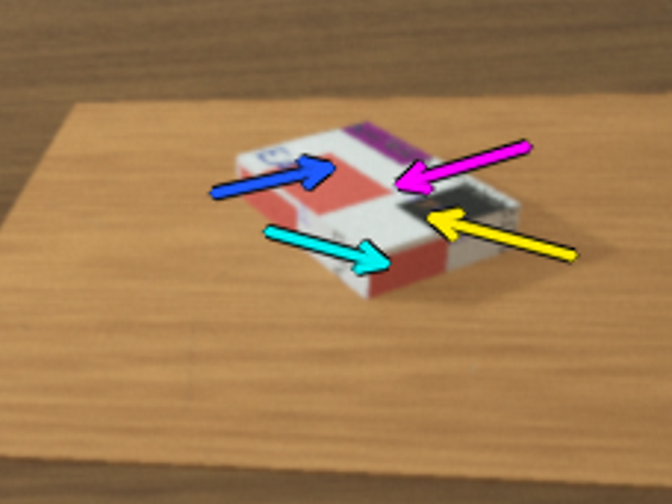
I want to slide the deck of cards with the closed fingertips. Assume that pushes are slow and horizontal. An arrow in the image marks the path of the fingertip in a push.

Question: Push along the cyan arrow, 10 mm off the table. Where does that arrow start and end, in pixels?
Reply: From (269, 231) to (384, 263)

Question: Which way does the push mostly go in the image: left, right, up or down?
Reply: right

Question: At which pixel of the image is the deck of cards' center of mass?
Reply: (367, 199)

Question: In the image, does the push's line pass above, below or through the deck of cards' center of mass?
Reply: Below it

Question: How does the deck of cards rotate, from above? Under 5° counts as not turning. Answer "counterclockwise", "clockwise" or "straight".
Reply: counterclockwise
